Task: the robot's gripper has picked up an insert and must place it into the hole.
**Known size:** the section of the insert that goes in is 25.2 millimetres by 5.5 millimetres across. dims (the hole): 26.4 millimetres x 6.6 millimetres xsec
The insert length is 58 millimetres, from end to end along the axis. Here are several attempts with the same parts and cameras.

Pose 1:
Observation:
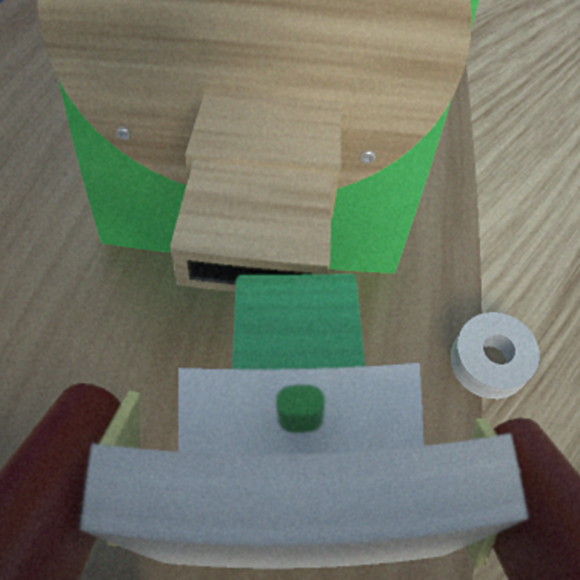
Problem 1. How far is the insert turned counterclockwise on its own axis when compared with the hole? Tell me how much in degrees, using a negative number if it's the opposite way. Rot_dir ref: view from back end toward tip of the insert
4
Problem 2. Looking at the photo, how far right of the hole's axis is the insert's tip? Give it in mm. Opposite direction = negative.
10.4
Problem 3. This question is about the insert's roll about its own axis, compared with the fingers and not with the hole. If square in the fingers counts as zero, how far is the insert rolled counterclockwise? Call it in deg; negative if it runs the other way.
6
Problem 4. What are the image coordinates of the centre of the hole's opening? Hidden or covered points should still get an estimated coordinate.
(248, 276)

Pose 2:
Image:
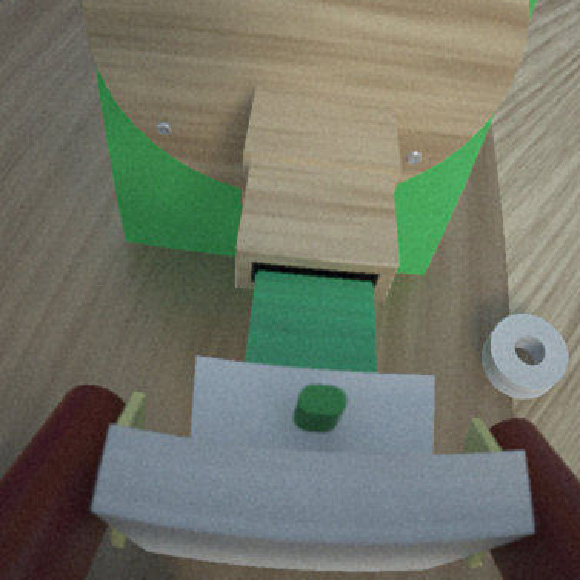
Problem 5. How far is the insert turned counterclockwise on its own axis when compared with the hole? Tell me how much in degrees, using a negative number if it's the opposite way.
0
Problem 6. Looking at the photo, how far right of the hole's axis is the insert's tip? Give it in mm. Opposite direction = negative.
0.0
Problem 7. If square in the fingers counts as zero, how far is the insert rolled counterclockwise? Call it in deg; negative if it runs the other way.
0
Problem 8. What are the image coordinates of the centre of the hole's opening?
(314, 278)

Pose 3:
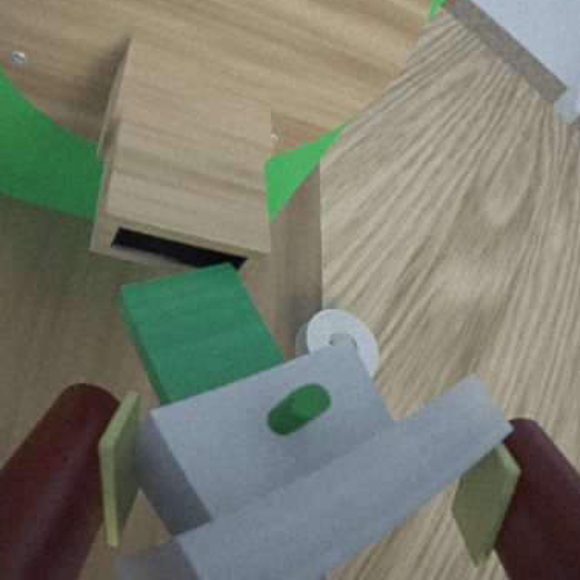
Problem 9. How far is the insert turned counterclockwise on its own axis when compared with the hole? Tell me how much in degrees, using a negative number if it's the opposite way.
3
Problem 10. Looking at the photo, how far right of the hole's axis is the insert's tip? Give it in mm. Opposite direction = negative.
-0.9
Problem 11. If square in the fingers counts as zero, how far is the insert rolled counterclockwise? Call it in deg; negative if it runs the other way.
-23
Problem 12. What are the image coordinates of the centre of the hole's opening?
(179, 253)

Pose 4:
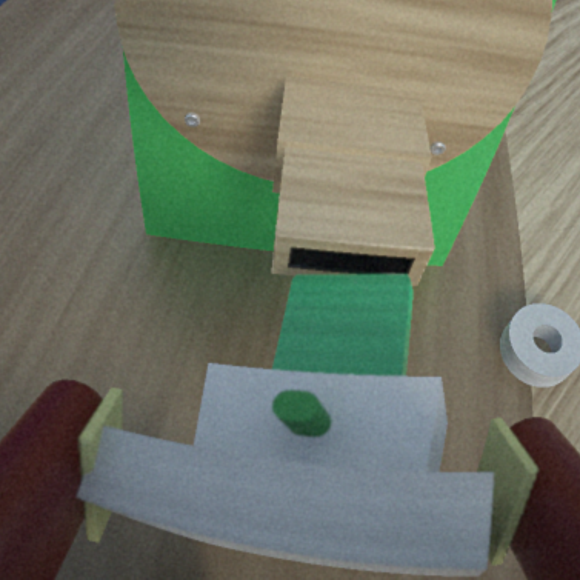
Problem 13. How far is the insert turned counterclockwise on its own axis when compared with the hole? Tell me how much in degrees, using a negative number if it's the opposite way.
21
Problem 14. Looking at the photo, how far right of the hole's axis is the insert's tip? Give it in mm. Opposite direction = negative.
0.5
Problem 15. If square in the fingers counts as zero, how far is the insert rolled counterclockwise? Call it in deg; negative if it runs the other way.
21
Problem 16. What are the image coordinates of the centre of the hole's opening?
(350, 263)

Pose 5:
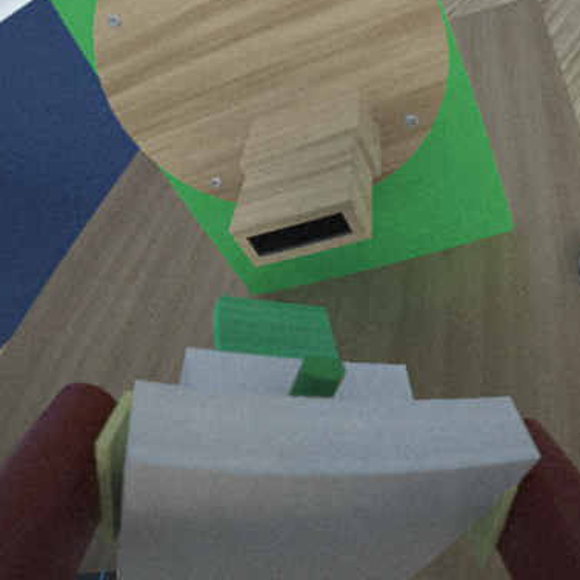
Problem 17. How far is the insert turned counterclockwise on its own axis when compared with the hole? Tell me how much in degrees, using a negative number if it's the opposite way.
-41
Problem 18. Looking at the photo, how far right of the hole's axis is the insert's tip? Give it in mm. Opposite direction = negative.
-3.7
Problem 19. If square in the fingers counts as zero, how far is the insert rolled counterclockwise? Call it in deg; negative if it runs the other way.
-9
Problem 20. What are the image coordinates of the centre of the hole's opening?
(298, 235)

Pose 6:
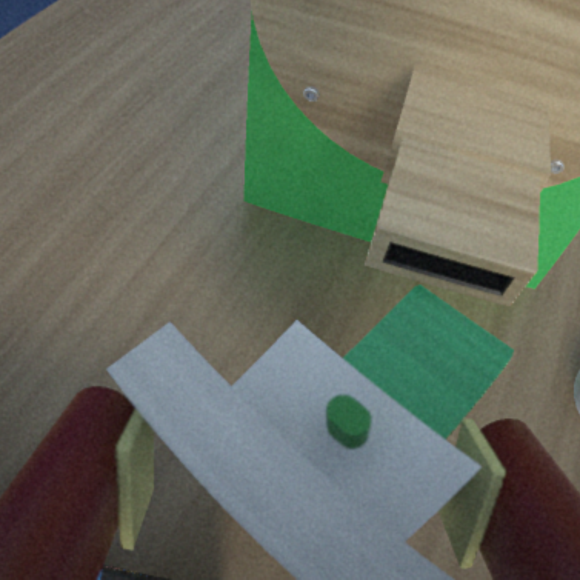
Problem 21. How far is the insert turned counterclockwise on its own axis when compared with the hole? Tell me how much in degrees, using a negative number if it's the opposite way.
8
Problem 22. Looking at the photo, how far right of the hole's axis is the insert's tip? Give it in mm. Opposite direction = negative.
5.2
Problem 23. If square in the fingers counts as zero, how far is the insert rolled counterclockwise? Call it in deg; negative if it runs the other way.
12
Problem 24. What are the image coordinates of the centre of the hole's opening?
(448, 270)

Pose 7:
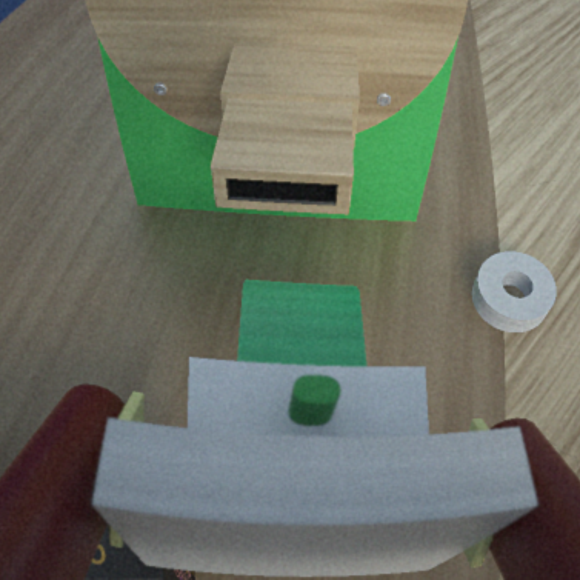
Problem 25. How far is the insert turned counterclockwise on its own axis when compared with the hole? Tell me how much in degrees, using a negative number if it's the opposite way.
-5
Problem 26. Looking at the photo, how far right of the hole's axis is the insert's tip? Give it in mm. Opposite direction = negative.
6.3
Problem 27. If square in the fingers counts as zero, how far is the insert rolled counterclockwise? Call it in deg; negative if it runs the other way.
0
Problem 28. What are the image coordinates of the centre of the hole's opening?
(281, 192)

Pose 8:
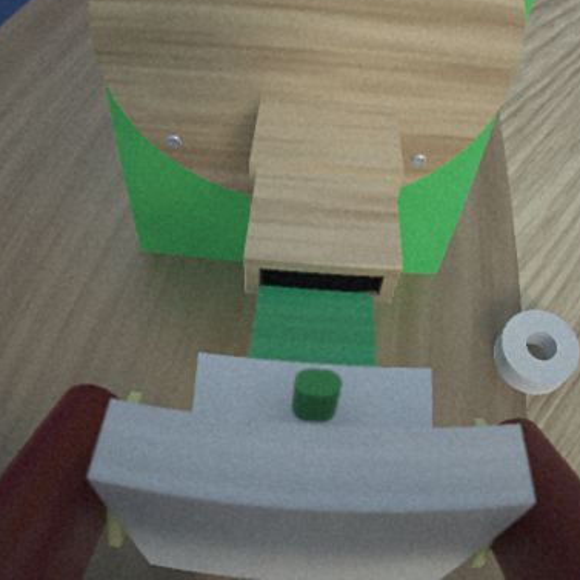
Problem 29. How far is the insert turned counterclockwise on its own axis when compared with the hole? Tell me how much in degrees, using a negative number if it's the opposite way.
0
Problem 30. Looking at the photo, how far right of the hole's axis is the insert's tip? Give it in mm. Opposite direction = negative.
-1.2
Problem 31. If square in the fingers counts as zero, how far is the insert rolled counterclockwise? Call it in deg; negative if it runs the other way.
3
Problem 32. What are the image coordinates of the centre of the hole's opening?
(320, 282)
